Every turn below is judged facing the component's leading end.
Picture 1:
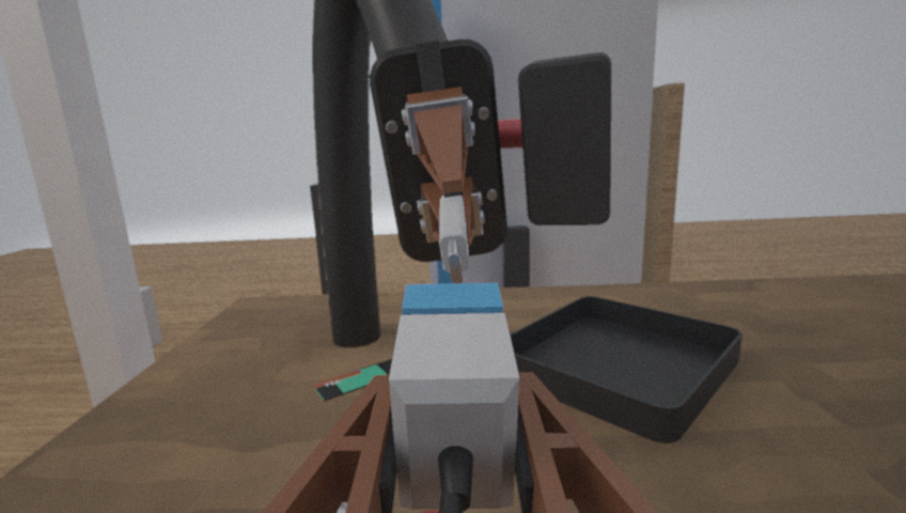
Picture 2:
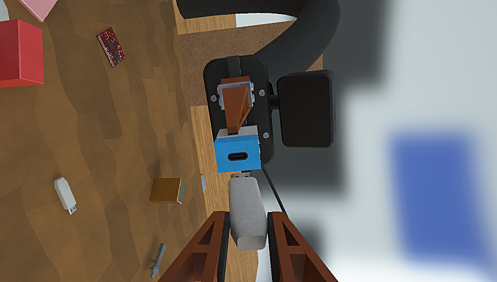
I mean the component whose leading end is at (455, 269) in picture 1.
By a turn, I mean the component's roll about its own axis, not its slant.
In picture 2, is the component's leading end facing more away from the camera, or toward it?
away
